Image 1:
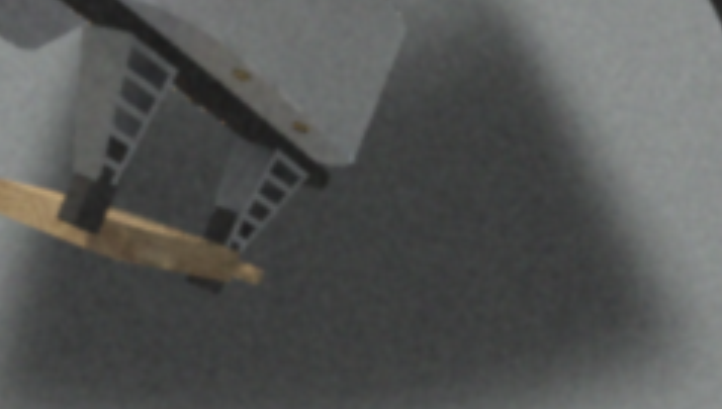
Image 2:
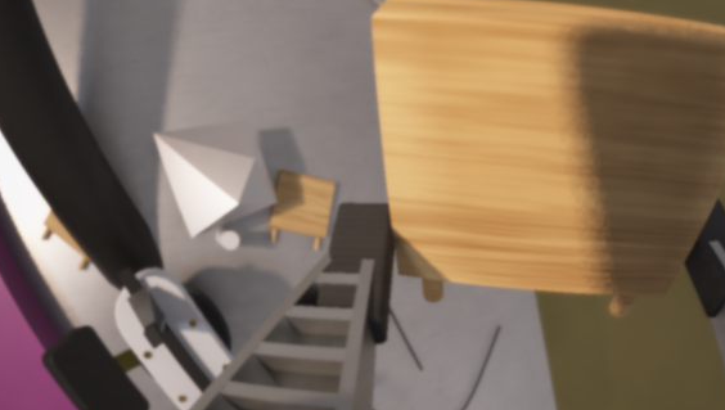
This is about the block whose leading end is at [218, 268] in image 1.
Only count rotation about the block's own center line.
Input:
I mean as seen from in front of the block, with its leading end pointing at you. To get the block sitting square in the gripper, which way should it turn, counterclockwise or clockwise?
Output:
Clockwise

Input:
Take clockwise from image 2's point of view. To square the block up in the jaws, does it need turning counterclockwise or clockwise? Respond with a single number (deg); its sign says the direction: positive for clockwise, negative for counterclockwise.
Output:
-9.0
